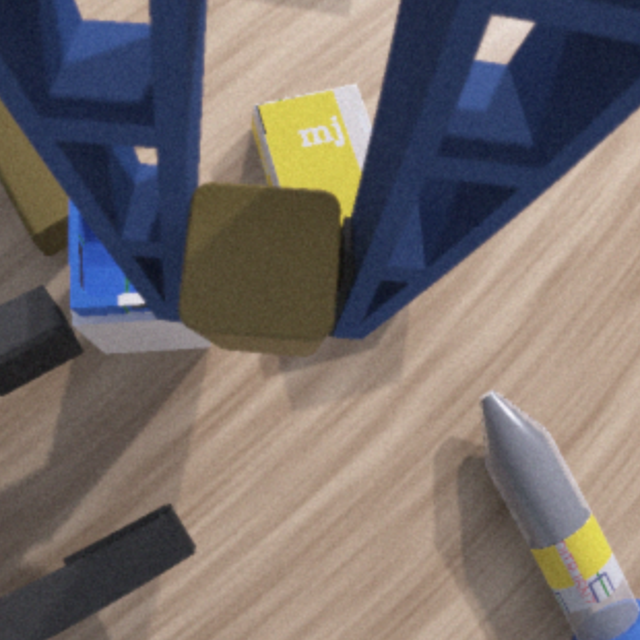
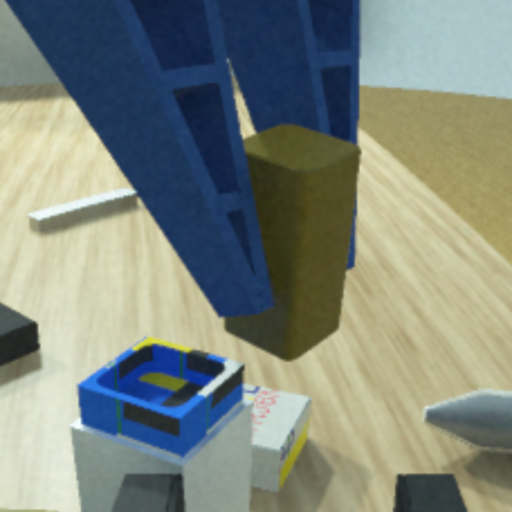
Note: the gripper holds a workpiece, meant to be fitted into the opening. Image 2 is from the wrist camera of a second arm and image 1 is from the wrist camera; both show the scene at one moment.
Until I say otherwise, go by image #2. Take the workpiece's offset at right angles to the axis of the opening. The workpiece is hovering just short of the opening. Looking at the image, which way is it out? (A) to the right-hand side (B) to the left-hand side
A
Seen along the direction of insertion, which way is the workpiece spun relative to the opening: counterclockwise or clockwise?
It's spun clockwise.
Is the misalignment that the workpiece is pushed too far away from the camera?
Yes
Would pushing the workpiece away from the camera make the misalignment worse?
Yes
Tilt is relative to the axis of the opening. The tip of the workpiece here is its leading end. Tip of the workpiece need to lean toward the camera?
Yes
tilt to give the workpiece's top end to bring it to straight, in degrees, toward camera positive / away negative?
-7°
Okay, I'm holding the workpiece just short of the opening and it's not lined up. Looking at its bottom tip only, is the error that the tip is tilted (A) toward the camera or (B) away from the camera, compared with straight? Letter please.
B
